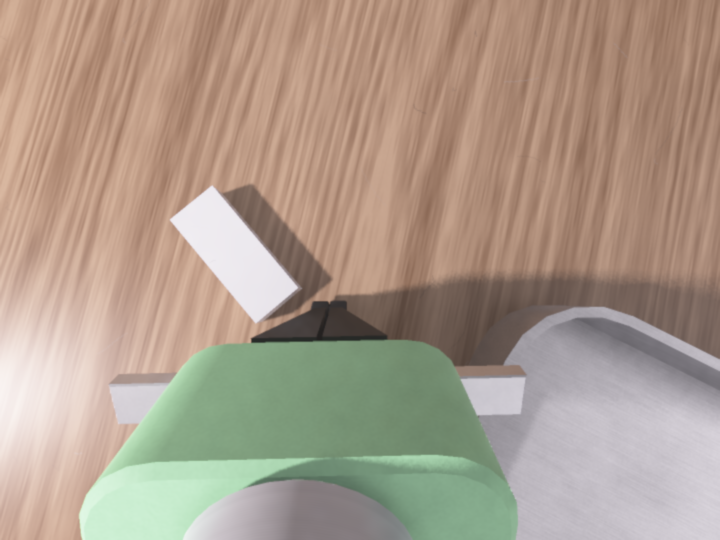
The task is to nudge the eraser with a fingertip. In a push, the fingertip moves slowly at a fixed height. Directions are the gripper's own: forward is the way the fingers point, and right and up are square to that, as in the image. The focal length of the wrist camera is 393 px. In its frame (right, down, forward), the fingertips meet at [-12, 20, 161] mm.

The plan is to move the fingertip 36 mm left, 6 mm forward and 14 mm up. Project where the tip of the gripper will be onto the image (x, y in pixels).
[240, 281]

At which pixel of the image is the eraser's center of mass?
[238, 255]

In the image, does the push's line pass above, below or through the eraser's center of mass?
Below it

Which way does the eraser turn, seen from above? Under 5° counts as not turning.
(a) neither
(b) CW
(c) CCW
b
